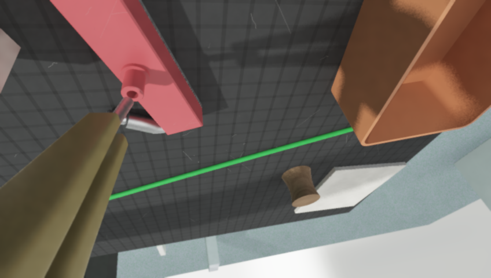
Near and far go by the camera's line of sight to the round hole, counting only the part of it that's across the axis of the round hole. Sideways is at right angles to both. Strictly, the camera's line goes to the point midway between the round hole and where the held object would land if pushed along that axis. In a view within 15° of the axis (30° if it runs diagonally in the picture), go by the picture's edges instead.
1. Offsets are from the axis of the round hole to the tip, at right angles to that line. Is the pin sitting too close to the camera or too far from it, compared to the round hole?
Too close

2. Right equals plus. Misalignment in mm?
-1.5 mm

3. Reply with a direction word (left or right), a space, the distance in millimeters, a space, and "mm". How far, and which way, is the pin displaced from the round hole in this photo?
left 1.5 mm

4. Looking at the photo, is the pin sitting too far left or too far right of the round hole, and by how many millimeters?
Too far left, 1.5 mm

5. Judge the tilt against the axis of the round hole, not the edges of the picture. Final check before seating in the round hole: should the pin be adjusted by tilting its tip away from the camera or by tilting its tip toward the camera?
It should be adjusted by tilting its tip 13.5° toward the camera.

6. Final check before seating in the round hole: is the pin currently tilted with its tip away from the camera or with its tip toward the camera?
It is tilted with its tip 13.5° away from the camera.

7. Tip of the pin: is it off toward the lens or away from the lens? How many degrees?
Away from the lens, 13.5°

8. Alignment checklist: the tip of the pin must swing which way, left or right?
left
